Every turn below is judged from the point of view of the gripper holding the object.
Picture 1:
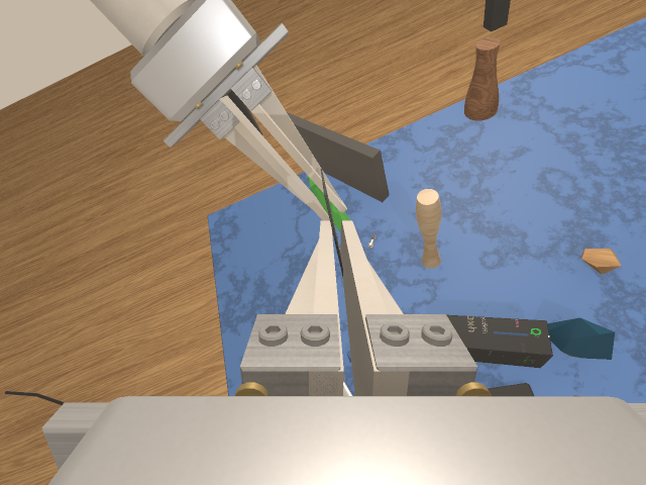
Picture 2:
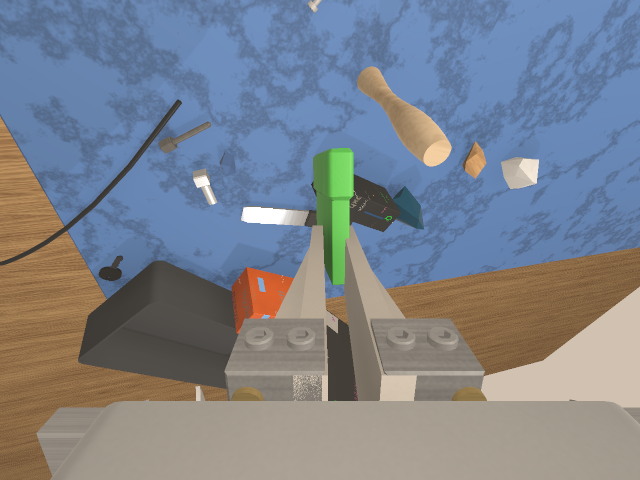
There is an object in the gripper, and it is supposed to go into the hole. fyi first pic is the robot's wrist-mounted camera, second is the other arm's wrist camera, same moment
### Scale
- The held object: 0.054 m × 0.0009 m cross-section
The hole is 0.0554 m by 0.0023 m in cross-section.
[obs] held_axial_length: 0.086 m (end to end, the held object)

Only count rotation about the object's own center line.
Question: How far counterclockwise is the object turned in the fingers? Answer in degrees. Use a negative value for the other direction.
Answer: +12.7
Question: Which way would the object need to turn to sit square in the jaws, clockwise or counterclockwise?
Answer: clockwise
